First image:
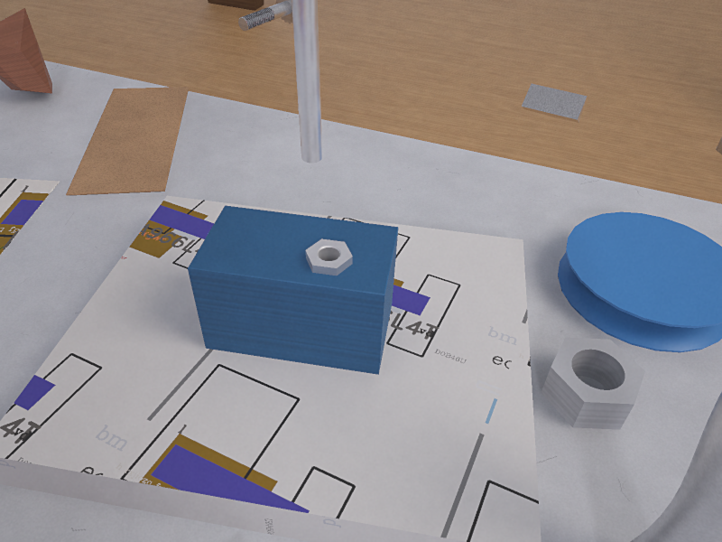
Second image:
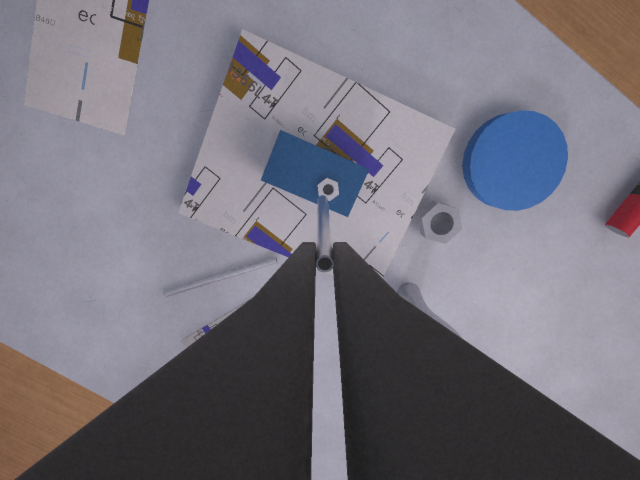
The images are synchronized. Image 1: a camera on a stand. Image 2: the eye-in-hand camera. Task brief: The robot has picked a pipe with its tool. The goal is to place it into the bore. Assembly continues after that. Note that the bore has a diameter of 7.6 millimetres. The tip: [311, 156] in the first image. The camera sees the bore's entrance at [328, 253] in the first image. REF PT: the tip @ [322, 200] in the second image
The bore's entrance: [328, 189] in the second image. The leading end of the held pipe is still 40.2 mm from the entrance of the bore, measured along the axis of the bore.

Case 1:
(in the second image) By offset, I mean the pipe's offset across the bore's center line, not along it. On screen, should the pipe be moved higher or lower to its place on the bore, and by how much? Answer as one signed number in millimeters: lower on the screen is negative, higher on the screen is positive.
+2.5 mm
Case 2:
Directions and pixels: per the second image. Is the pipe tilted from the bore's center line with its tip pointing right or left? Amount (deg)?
Right, 1 deg
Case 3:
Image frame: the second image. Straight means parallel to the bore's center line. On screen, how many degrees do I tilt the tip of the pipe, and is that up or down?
4°, down
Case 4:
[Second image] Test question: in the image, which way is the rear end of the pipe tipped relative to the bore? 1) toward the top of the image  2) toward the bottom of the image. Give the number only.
2
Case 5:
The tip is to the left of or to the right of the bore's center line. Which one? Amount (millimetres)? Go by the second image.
Left, 5.2 mm
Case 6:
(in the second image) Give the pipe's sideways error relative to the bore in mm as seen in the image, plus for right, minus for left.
-5.2 mm
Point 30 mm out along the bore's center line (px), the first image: [328, 179]
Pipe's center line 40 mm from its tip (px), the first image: [305, 21]
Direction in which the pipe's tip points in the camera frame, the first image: [-0.02, 0.70, 0.72]
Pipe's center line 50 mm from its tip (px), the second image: [323, 220]
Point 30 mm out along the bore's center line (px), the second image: [330, 194]
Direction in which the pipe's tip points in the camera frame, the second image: [0.00, -0.29, 0.96]
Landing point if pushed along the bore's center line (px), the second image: [320, 193]
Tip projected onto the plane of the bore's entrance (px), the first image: [315, 259]
